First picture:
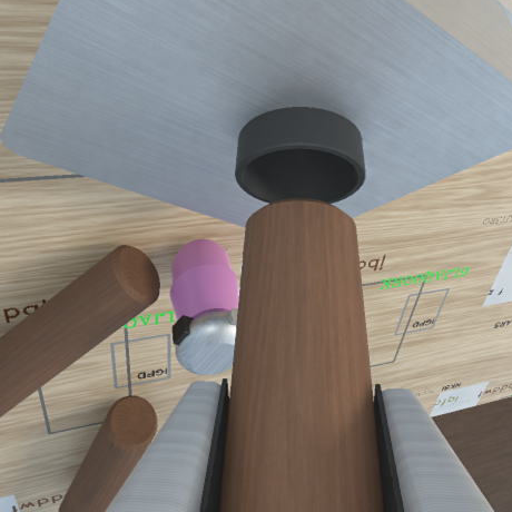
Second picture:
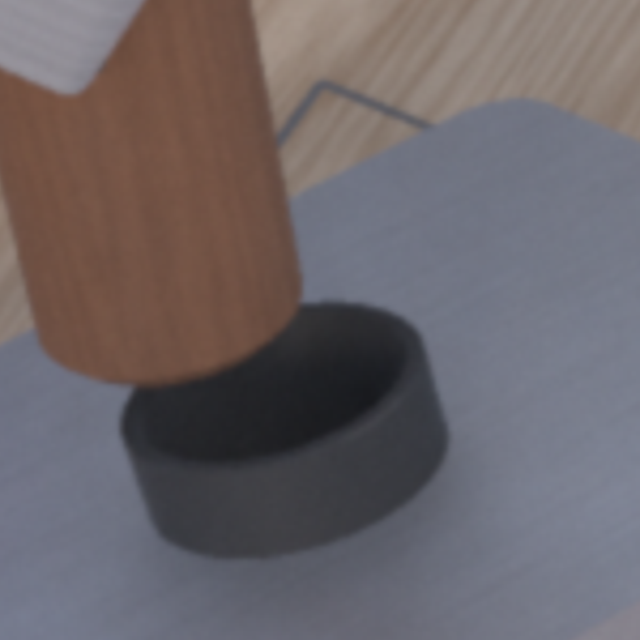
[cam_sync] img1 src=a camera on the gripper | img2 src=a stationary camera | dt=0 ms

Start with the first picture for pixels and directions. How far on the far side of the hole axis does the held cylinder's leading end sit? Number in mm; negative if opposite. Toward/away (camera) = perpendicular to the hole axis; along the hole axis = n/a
+8.6
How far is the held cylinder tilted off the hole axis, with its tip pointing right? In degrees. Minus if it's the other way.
0
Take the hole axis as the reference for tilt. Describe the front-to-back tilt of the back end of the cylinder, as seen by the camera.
Leaning toward the camera
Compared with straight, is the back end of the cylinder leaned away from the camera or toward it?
Toward the camera
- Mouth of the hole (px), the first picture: [299, 179]
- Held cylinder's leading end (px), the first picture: [300, 223]
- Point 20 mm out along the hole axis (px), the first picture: [300, 261]
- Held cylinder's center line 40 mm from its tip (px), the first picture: [300, 415]
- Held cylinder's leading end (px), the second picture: [173, 323]
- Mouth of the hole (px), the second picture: [270, 382]
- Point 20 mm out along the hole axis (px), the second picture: [216, 210]
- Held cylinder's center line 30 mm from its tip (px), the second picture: [115, 55]
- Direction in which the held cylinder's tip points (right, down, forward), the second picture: [0.19, 0.83, 0.52]
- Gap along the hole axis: 7.5 mm
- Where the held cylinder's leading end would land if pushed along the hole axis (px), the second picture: [193, 386]
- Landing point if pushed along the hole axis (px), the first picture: [300, 195]
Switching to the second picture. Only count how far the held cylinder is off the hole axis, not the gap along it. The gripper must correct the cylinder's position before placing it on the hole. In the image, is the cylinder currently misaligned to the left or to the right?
To the left
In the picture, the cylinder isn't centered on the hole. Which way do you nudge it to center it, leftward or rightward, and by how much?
Rightward, 7.5 mm
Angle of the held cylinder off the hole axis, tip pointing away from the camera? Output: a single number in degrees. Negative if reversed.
+3
